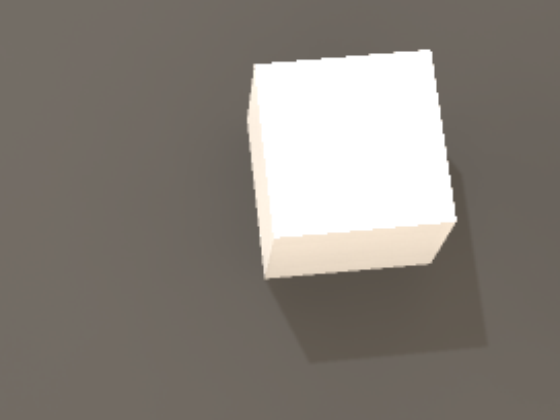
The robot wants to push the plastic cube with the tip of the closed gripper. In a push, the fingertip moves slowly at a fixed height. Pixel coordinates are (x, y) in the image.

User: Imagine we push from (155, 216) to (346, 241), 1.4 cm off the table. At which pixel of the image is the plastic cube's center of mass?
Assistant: (345, 167)

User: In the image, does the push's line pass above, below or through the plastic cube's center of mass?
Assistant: Below it

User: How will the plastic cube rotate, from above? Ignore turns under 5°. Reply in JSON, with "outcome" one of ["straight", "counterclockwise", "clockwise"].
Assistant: {"outcome": "counterclockwise"}
